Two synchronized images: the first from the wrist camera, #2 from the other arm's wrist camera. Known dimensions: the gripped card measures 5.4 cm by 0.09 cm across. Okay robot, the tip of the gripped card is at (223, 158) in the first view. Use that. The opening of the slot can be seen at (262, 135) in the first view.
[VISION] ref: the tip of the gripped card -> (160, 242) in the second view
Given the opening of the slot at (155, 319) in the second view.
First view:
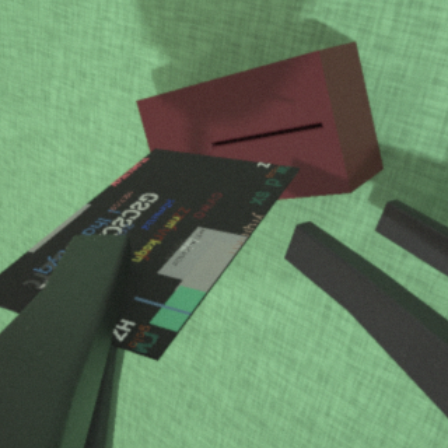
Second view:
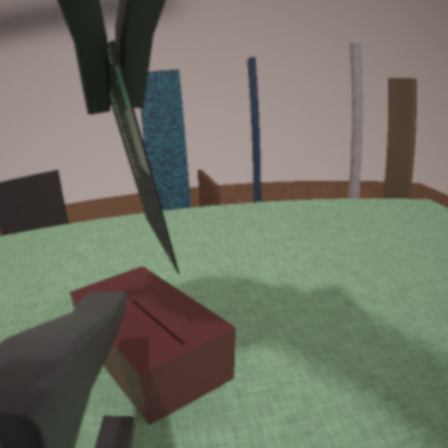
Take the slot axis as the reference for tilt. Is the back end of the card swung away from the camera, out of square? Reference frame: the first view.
No
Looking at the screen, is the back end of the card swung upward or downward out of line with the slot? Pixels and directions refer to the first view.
downward
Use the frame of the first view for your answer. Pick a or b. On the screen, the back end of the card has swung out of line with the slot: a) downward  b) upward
a
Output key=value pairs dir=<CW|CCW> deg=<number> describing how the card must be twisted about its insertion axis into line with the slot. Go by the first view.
dir=CCW deg=17
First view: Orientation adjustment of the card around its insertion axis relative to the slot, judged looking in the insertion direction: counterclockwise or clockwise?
counterclockwise
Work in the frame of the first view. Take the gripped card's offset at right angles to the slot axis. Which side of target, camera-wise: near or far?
Near.
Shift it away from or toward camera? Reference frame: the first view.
Away
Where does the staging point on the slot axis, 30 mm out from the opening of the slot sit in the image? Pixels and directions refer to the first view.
(221, 153)
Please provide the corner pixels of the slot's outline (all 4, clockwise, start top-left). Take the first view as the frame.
(211, 143), (319, 123), (320, 127), (212, 146)
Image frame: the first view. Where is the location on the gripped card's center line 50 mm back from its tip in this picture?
(142, 238)
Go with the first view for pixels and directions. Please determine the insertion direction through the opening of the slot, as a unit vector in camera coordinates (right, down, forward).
[0.60, -0.27, 0.75]
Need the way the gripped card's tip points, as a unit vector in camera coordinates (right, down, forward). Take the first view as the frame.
[0.47, -0.46, 0.75]
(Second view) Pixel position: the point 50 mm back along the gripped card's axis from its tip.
(128, 135)
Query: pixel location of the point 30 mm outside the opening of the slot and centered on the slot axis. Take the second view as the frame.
(148, 268)
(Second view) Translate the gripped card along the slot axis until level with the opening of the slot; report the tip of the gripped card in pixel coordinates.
(170, 330)
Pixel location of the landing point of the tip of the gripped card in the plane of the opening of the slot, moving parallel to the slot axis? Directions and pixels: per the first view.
(290, 128)
